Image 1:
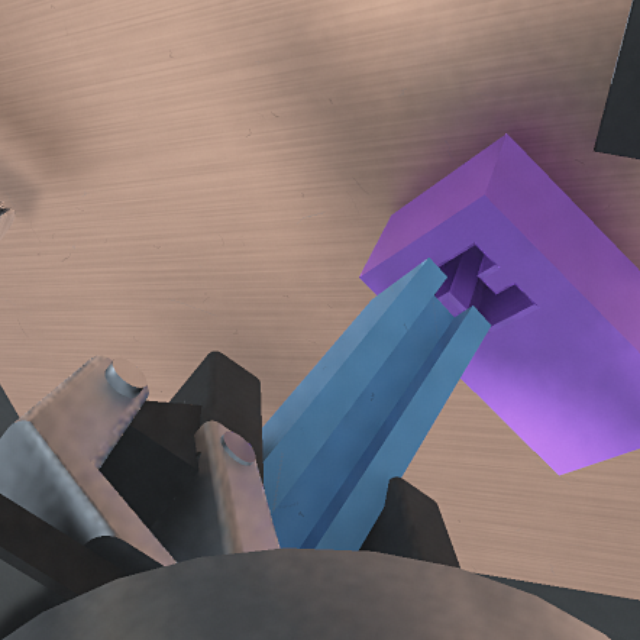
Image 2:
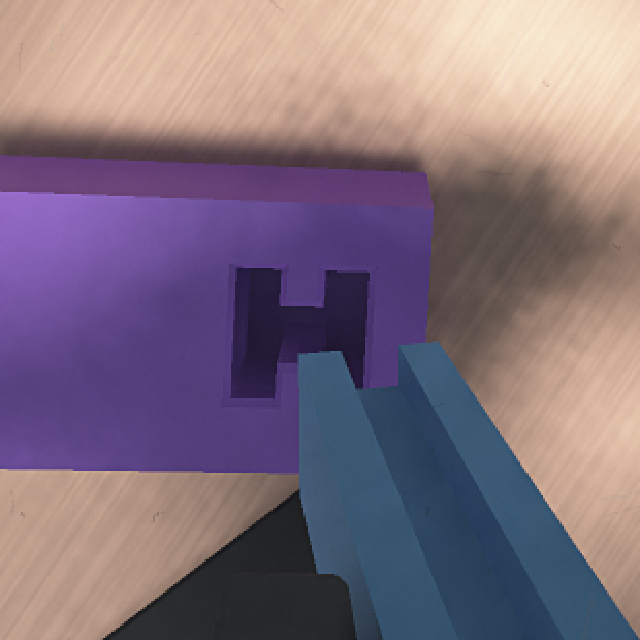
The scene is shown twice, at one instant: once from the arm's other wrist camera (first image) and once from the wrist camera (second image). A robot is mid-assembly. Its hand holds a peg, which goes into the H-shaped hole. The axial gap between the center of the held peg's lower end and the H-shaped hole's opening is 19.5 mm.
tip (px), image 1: (429, 310)
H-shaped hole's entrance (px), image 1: (471, 295)
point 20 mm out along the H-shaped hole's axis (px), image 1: (452, 354)
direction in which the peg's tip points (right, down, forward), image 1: [0.53, -0.39, 0.75]
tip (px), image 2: (369, 415)
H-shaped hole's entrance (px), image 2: (299, 336)
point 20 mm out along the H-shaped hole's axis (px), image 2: (287, 388)
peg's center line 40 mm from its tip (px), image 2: (439, 583)
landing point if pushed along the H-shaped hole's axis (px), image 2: (371, 362)
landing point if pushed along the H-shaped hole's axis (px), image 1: (450, 256)

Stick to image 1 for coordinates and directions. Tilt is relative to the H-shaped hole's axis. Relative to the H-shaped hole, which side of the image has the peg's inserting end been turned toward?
Right

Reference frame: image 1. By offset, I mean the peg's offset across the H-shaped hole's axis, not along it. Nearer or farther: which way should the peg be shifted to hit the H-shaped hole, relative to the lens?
Farther

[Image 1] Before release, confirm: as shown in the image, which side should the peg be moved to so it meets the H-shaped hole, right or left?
Right

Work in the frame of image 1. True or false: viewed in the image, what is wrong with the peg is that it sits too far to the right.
False

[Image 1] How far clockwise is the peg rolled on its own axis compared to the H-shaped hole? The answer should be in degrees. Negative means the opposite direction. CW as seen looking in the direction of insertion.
-4

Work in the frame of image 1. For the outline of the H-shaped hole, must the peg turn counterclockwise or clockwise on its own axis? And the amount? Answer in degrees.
clockwise, 4 degrees

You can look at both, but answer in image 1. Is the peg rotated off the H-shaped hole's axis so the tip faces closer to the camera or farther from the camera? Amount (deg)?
farther, 5 degrees

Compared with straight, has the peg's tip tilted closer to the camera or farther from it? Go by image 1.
Farther from the camera.
